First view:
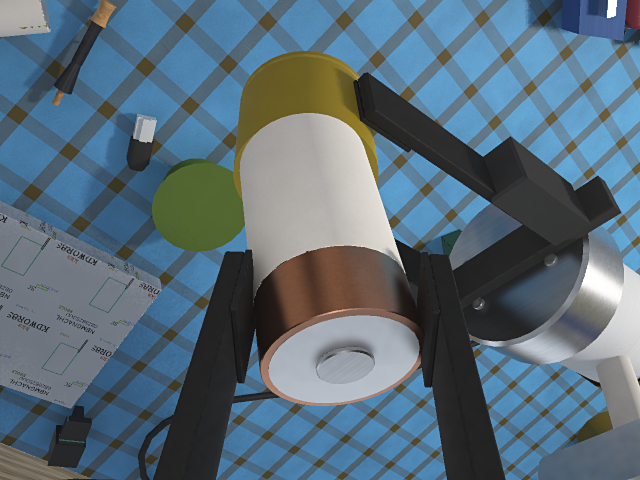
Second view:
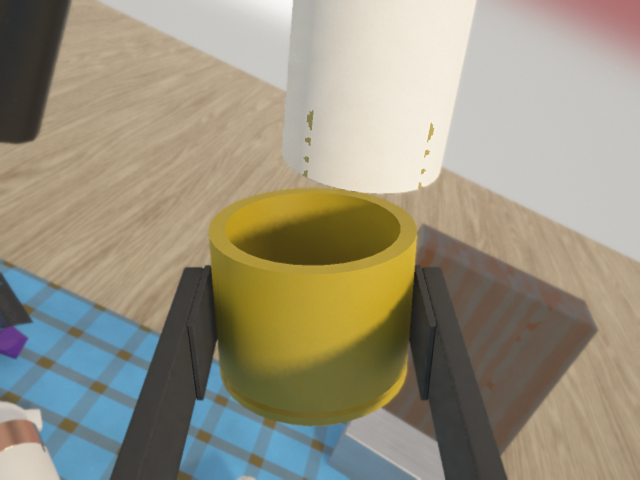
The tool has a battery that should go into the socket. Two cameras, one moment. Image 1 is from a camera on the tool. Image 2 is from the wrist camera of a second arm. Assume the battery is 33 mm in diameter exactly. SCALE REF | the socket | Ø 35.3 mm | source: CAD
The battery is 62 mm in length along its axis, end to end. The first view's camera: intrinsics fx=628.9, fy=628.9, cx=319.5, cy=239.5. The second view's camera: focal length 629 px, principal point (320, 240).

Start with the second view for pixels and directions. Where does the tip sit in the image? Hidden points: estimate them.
(360, 159)
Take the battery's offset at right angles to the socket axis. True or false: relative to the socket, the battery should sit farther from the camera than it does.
False
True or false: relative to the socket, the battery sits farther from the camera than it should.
True
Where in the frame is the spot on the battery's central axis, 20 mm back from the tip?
(374, 63)
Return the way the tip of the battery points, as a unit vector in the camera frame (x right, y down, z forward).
[-0.10, 0.86, 0.50]
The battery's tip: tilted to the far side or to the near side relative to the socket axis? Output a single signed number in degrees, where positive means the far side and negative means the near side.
5
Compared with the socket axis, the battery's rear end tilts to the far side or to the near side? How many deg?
Near side, 5°
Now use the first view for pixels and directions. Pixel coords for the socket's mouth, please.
(306, 177)
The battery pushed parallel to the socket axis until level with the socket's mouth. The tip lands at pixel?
(302, 140)
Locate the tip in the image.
(303, 165)
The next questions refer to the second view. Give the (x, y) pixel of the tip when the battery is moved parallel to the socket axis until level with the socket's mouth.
(359, 206)
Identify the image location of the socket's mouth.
(312, 224)
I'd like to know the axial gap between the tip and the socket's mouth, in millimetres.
11 mm
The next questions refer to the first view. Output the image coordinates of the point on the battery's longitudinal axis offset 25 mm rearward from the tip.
(317, 232)
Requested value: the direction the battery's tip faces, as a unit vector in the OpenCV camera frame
[-0.15, -0.71, 0.69]
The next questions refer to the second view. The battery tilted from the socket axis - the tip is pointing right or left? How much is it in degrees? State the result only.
Left, 6°
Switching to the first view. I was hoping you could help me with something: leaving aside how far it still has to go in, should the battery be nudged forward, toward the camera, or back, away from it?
back
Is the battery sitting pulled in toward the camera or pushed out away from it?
Pulled in toward the camera, 14 mm.
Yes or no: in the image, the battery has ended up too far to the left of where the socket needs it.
Yes
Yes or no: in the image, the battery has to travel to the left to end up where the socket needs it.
No
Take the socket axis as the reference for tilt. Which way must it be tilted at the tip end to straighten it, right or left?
right
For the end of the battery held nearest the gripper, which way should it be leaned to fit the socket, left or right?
left
